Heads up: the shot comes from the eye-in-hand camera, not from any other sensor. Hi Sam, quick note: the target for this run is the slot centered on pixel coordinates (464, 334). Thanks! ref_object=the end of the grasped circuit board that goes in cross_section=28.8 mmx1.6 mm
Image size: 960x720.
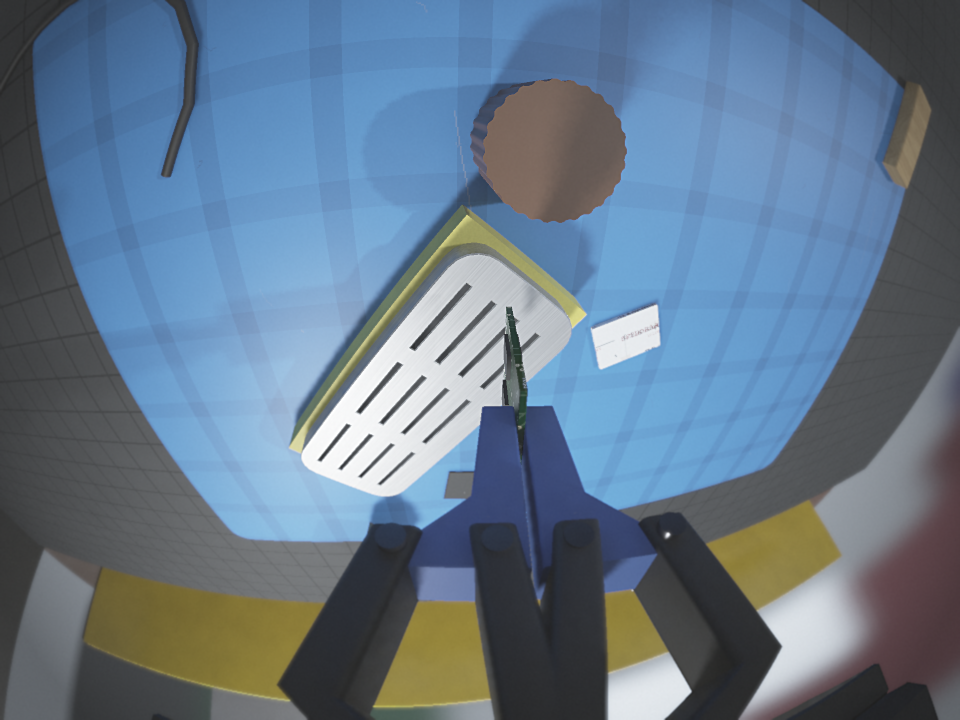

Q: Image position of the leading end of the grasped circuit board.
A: [507, 351]
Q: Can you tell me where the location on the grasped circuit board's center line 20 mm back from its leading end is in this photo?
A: [512, 391]
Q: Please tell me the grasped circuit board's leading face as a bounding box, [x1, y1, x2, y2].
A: [502, 306, 511, 392]
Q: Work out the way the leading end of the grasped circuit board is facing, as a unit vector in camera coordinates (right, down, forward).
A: [0.00, -0.51, 0.86]
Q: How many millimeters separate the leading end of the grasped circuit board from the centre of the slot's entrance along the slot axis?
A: 16.0 mm
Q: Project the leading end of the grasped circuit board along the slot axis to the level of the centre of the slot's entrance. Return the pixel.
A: [497, 322]
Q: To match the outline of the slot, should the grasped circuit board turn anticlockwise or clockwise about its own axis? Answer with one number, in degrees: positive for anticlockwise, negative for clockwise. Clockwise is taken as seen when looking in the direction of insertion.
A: -41
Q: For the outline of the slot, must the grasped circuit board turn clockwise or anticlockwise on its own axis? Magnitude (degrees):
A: 41° clockwise
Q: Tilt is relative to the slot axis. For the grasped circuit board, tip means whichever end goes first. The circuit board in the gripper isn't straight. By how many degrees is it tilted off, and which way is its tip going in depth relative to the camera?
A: 9°, tip away from the camera
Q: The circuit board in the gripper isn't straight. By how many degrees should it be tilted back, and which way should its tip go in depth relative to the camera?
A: 9°, tip toward the camera
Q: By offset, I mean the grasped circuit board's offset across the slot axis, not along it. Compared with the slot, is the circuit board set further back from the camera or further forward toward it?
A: Further forward
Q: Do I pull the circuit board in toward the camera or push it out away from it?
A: Push it out away from the camera, 0.9 mm.
